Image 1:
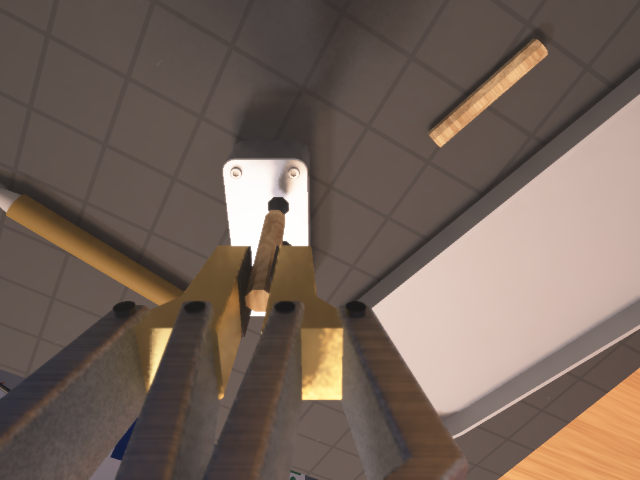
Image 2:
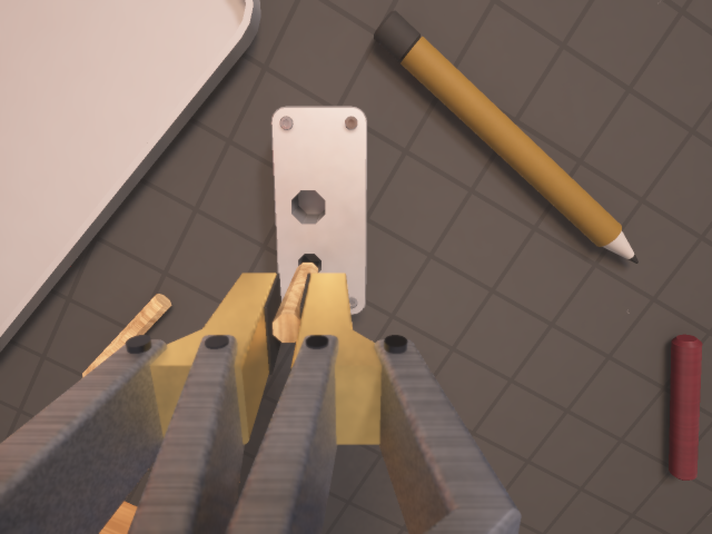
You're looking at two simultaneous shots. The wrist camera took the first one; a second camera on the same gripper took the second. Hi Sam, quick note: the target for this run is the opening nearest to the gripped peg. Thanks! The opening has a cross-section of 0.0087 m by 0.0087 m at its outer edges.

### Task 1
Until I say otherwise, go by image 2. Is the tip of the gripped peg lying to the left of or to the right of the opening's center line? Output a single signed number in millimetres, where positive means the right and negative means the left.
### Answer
0.1

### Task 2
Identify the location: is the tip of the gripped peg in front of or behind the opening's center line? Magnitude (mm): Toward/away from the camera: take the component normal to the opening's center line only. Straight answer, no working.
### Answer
In front, 0.2 mm
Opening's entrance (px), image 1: (278, 206)
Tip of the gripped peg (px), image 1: (275, 219)
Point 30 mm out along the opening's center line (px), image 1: (271, 243)
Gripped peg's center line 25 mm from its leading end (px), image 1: (268, 253)
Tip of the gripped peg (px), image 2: (307, 272)
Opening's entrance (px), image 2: (309, 265)
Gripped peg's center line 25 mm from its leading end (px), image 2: (299, 295)
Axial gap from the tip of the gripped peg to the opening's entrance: 11.0 mm
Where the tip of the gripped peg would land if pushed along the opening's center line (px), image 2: (310, 264)
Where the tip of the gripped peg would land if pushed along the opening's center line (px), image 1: (277, 207)
